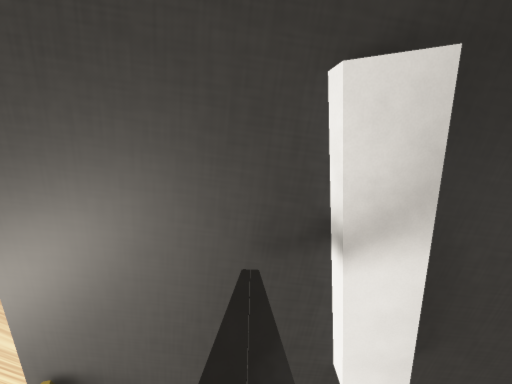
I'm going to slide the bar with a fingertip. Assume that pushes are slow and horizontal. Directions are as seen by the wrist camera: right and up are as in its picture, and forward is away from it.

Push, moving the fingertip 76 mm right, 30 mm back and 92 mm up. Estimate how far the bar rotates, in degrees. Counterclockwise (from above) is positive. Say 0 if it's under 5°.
-22
